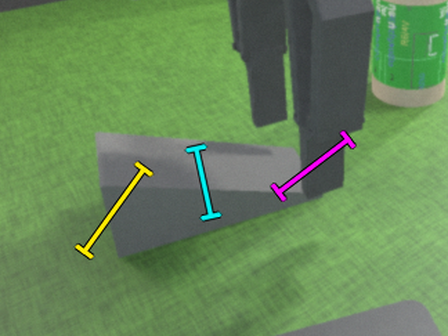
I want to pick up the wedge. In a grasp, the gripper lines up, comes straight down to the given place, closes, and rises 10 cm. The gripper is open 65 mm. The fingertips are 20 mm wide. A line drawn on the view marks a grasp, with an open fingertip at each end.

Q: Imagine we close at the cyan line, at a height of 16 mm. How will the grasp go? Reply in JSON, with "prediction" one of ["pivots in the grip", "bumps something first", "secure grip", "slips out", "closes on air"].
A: {"prediction": "secure grip"}
